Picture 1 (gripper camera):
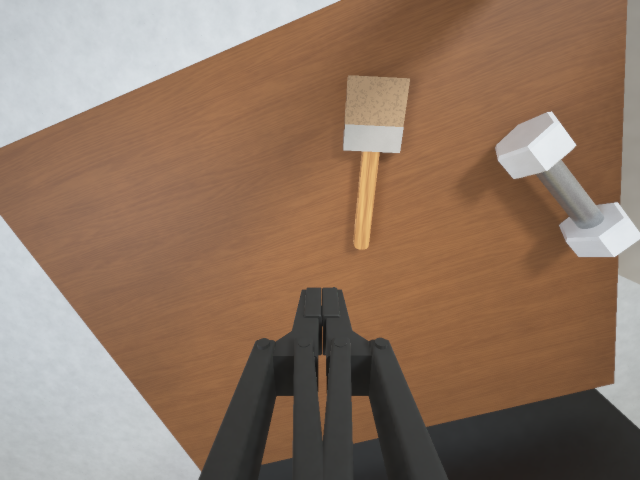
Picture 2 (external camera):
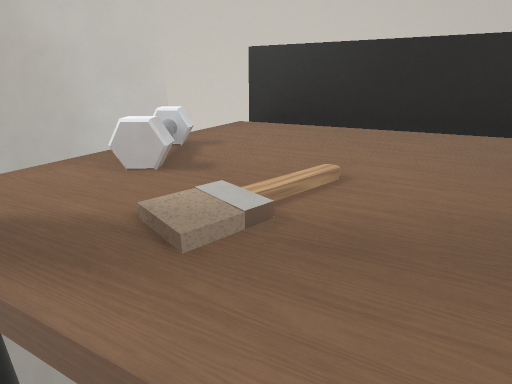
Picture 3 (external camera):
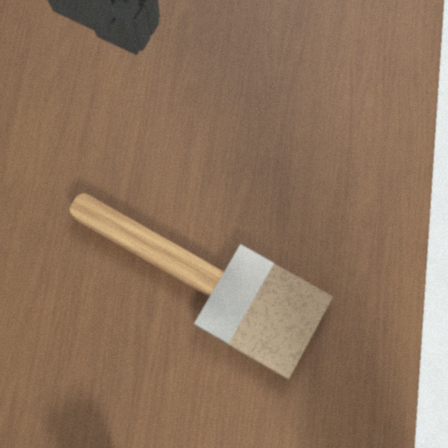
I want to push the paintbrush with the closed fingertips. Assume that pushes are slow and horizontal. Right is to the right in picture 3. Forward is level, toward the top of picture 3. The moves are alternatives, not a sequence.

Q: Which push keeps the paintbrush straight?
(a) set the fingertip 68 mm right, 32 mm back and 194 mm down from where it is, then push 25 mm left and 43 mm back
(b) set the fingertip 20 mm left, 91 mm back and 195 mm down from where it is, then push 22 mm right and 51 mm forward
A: (a)
